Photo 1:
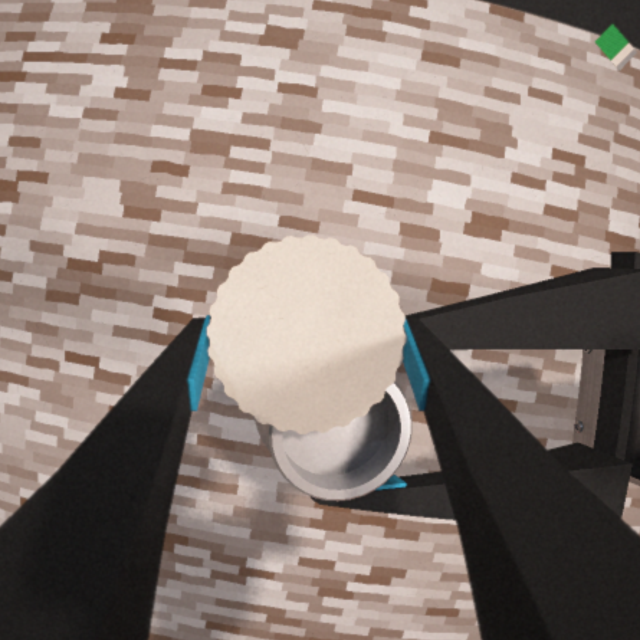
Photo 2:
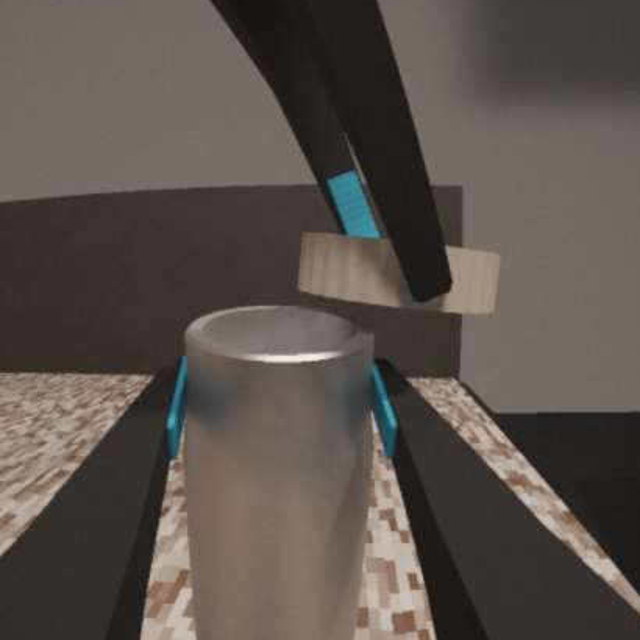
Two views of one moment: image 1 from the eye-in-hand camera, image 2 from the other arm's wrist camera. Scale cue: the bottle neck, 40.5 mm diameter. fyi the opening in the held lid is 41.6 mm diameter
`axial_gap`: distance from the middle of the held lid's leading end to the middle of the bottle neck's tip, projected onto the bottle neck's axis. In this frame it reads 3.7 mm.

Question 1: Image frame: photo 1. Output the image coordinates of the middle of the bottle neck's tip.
[343, 433]
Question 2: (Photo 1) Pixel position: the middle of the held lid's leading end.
[305, 333]
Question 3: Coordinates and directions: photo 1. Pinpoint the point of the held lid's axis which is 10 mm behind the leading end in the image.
[306, 334]
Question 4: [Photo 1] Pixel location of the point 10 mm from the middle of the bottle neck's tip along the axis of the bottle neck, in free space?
[352, 444]
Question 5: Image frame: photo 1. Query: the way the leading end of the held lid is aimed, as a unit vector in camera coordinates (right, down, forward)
[0.00, 0.00, 1.00]
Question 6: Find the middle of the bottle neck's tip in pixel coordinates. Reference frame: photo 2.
[279, 327]
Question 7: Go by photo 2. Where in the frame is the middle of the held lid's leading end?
[395, 298]
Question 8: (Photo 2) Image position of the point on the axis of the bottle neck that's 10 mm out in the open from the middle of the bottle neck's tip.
[280, 281]
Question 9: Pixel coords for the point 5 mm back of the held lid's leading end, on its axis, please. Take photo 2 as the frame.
[398, 277]
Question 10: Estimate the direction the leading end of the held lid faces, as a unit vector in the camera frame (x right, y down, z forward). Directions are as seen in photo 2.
[-0.08, 0.98, 0.20]
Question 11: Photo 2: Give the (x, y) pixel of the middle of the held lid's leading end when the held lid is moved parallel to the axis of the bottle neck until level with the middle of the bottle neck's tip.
[394, 313]
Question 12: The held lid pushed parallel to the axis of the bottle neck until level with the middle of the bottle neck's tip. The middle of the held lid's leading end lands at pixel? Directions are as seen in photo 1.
[302, 331]
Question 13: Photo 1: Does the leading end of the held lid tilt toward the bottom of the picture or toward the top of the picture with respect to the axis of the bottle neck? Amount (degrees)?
5 deg down
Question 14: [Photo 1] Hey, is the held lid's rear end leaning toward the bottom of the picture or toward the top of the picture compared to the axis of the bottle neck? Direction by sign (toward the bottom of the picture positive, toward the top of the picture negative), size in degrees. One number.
-5
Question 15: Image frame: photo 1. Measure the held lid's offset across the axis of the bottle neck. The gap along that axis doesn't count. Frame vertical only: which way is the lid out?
Toward the top
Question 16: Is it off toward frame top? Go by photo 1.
Yes
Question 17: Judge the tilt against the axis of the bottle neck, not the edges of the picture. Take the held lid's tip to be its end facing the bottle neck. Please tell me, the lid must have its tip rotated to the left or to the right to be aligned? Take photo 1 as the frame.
To the left.
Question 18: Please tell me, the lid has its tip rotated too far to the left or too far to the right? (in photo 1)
Too far to the right.
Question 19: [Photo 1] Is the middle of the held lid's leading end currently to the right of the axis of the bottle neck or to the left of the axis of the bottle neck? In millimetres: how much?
11.2 mm left
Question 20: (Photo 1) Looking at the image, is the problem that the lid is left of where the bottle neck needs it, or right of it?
It's left of it.
